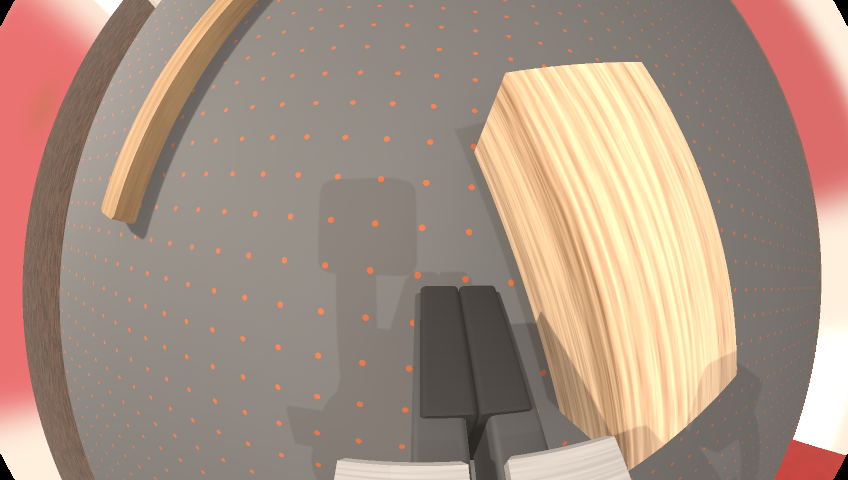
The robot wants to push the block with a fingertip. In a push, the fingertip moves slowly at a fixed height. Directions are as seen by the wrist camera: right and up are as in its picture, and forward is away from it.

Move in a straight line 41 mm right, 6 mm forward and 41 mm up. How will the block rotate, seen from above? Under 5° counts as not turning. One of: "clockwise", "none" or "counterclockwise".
clockwise
